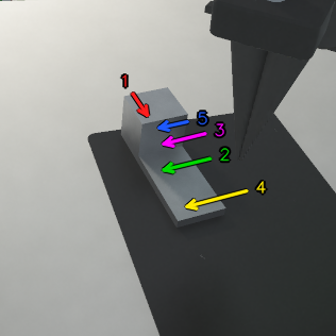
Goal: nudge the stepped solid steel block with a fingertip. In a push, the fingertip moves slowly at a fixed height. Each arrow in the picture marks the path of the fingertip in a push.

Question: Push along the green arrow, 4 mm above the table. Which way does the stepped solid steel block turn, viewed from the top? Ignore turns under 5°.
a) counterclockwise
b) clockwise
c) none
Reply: b
